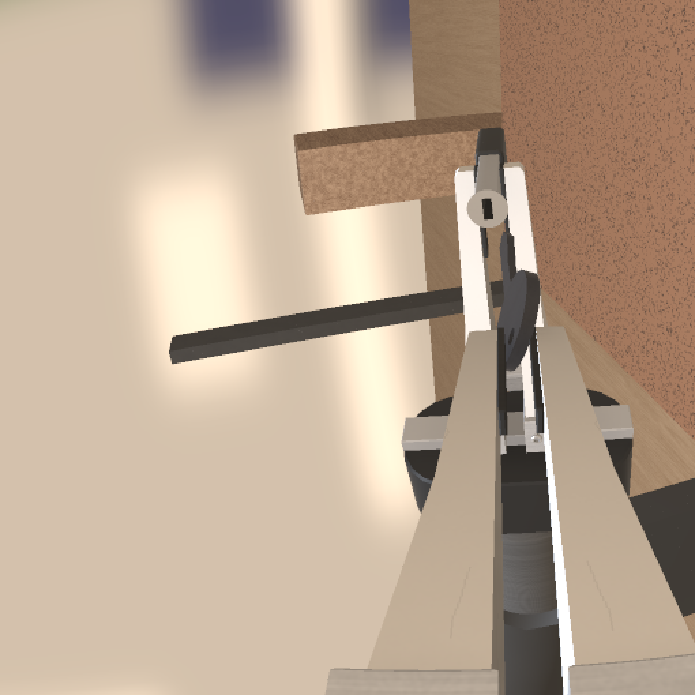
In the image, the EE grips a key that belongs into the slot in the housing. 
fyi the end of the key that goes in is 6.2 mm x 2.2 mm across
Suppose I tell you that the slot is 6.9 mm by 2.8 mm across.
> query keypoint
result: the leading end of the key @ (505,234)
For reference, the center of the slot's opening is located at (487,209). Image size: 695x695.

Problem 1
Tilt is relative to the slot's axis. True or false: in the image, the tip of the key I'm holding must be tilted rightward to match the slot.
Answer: True

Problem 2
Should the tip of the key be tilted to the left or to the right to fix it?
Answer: The tip should be tilted to the right.

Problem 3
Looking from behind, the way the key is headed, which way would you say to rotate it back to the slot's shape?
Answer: Counterclockwise.

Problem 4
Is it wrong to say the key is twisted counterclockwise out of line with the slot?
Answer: Yes

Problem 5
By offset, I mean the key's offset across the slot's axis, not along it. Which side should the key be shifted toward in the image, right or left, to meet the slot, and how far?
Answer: Left, 5.7 mm

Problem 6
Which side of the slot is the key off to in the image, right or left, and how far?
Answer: Right, 5.7 mm

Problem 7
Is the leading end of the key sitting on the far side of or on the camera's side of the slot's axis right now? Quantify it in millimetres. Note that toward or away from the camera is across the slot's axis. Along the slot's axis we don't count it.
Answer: 5.3 mm to the far side

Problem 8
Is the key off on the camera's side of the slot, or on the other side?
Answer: the other side

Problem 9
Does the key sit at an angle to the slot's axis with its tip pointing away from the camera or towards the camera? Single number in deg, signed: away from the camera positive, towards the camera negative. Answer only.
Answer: -1

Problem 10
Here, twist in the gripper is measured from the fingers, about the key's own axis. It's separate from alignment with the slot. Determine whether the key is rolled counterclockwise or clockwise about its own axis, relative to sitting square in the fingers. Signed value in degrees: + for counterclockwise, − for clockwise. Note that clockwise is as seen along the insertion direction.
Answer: -22
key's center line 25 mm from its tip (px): (511,279)
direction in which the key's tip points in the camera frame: [-0.03, -0.60, 0.80]
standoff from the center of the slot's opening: 5.9 mm
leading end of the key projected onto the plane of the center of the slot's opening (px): (506,226)
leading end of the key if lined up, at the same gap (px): (487,217)
